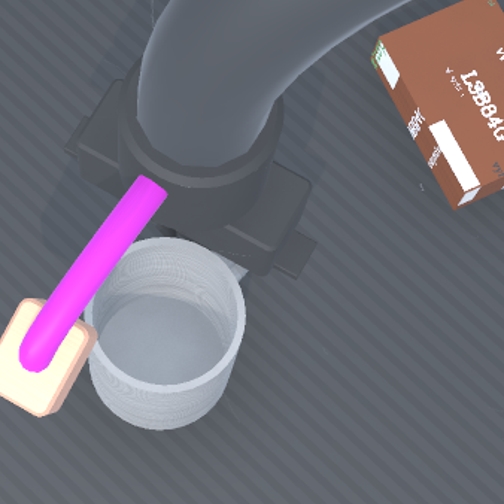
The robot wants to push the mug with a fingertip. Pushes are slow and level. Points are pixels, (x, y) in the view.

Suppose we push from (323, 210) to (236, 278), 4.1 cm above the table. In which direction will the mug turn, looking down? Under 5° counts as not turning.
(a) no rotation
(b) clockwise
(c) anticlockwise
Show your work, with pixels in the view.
In the view, it goes mostly left.
The center of mass is at (170, 332).
The push's line passes through the center of mass.
Pushing left, through the center of mass, slides it with almost no turn.
Answer: a
